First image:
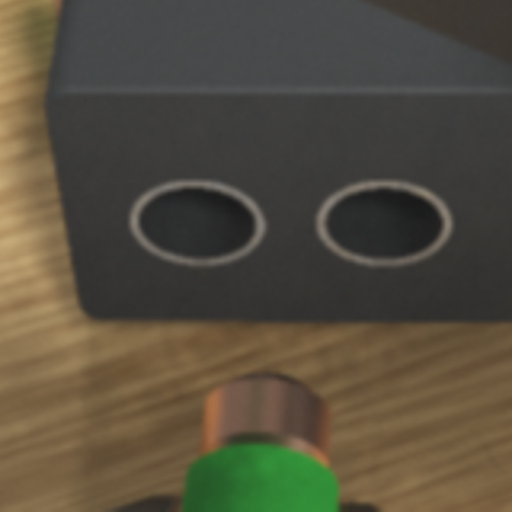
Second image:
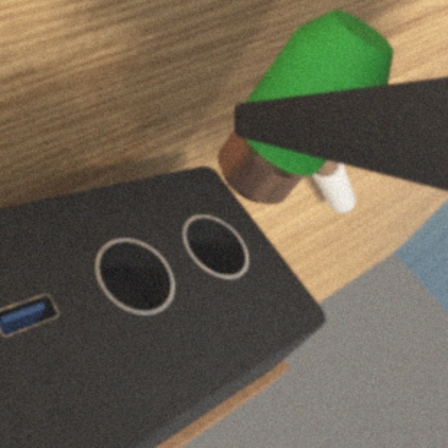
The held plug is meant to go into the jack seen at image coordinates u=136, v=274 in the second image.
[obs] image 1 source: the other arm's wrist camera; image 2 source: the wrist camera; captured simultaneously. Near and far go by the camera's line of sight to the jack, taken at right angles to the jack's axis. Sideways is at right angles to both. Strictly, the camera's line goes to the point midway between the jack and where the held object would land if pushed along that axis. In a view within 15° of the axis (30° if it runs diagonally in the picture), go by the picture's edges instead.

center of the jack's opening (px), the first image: x=384, y=224
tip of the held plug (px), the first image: x=269, y=396
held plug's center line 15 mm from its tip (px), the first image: x=261, y=491
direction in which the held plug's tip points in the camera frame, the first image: [0.05, -0.66, 0.75]
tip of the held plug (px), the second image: x=246, y=181
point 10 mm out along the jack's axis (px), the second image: x=153, y=250
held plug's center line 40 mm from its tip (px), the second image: x=349, y=48
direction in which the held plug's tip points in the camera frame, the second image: [-0.46, 0.74, 0.49]
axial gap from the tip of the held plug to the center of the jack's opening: 31 mm
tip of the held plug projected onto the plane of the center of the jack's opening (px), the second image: x=184, y=258
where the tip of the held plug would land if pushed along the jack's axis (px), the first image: x=278, y=222
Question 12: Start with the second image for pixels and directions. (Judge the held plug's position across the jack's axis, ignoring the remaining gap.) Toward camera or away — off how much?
15 mm away from the camera.
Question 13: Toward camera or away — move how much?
15 mm toward the camera.
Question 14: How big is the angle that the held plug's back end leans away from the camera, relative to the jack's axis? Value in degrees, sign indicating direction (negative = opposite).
2
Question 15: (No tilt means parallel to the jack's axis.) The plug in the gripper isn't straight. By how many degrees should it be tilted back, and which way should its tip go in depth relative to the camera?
2°, tip away from the camera
